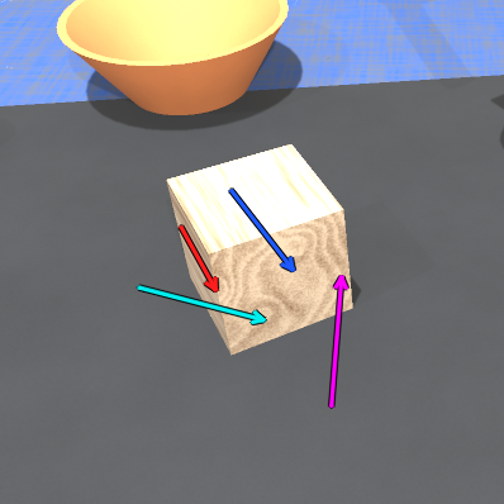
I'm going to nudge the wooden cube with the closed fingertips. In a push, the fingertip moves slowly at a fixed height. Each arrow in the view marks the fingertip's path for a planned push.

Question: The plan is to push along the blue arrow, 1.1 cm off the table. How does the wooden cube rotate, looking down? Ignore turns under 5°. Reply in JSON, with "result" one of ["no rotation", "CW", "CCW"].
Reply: {"result": "CW"}
